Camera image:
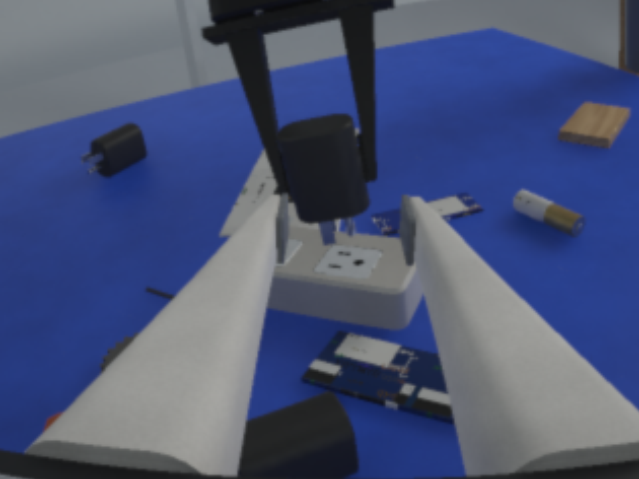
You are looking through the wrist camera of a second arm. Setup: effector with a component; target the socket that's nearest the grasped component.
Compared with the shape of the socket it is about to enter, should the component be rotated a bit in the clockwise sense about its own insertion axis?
Yes
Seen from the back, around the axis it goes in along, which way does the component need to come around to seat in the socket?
Clockwise
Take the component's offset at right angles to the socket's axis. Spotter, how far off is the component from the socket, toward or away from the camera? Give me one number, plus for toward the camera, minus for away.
+5.7 mm
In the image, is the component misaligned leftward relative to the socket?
Yes
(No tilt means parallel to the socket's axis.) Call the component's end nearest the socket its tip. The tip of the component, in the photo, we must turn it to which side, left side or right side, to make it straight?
left
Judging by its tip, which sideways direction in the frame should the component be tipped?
Left
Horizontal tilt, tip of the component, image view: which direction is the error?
Right
